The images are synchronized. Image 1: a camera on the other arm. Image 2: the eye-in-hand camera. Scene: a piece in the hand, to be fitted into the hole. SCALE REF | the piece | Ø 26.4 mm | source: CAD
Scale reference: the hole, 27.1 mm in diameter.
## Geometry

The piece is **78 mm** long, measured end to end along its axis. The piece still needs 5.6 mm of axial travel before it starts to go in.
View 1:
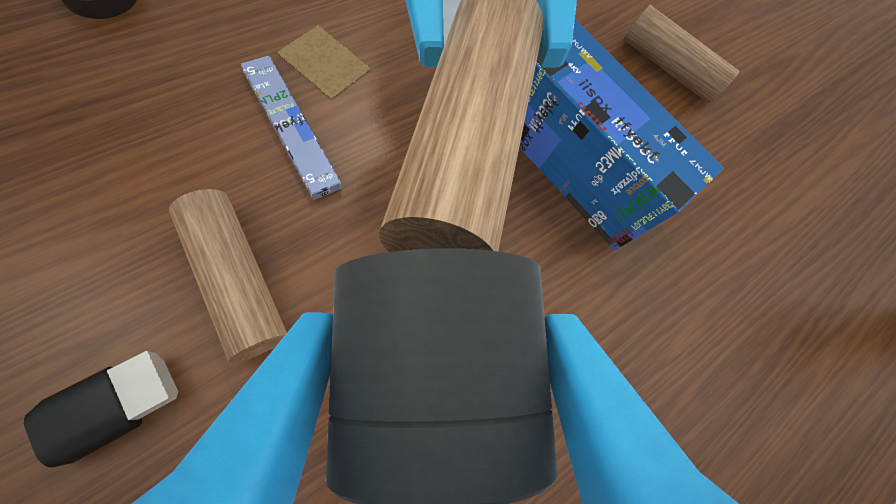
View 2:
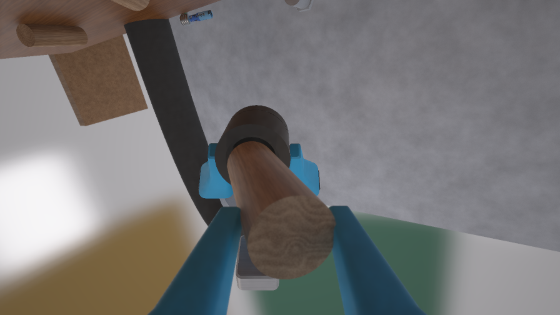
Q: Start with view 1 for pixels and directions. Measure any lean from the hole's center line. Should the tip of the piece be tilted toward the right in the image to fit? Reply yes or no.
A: yes
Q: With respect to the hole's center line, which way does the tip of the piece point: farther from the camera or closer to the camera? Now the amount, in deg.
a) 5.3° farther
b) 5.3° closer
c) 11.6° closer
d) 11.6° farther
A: c
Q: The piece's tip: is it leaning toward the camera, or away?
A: toward
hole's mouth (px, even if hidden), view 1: (438, 275)
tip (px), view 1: (437, 250)
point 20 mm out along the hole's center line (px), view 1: (436, 189)
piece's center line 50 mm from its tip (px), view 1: (480, 90)
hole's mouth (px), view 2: (252, 160)
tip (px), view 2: (251, 164)
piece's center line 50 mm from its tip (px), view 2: (271, 200)
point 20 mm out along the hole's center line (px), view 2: (248, 177)
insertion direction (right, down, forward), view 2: [0.00, -0.44, 0.90]
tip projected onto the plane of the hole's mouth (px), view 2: (252, 160)
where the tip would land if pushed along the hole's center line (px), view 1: (437, 275)
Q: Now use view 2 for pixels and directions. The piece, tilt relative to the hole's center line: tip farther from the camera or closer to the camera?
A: farther
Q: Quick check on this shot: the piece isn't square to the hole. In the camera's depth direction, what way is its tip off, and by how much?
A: Away from the camera, 14.5°
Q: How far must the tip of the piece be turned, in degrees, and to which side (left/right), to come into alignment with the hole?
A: 11.9 degrees, right
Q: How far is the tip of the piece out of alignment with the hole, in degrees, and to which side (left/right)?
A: 11.9 degrees, left
